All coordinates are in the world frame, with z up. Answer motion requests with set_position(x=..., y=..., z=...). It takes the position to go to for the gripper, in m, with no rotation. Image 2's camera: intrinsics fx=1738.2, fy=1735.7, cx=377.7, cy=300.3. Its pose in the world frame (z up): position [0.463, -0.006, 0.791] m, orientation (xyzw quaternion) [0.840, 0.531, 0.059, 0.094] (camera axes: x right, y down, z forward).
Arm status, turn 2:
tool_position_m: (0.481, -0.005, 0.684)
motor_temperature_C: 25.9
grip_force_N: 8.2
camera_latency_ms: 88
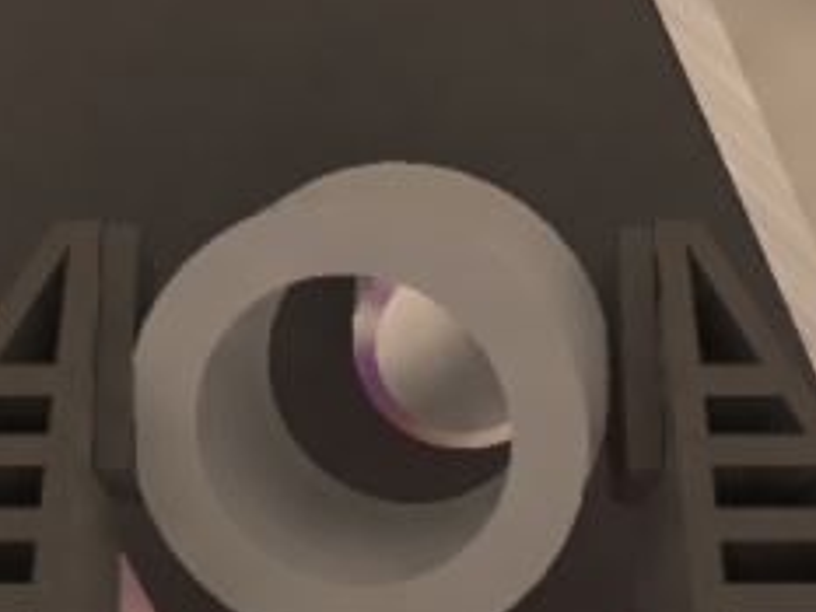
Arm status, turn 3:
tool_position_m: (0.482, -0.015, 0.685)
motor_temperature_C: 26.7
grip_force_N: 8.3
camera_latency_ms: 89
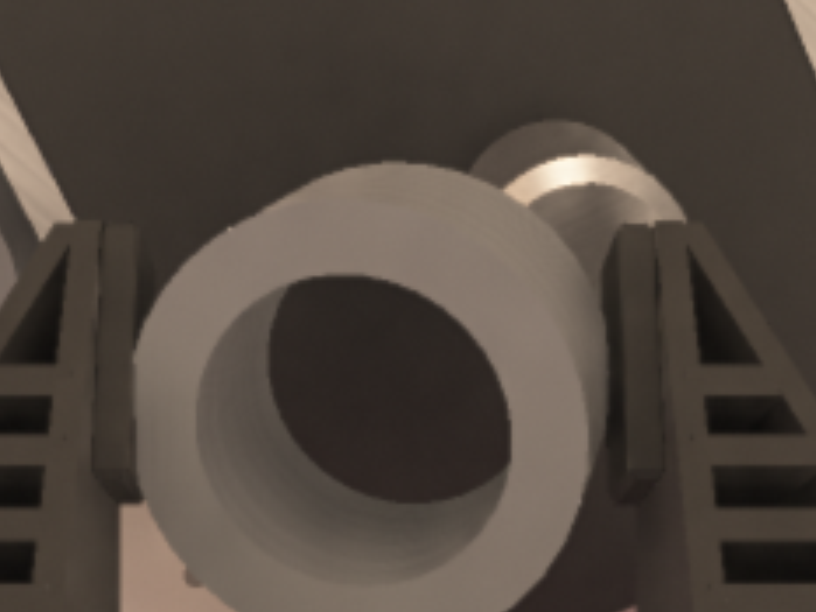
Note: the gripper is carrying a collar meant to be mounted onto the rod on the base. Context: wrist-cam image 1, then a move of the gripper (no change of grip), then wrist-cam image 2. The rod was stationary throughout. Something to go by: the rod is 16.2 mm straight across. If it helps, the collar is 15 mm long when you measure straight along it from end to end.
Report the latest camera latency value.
89 ms
